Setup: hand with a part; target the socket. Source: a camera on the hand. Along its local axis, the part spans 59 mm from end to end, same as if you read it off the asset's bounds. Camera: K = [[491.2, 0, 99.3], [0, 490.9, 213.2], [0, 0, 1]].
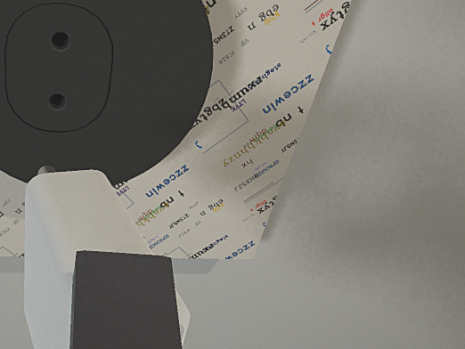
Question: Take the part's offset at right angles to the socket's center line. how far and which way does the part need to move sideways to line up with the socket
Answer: 5.4 mm right

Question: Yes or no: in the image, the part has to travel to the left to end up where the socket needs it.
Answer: No

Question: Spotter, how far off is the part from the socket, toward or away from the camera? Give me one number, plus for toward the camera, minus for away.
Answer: -17.4 mm

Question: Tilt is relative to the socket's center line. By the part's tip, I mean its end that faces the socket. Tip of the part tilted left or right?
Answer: Left

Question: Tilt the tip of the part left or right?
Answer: Right
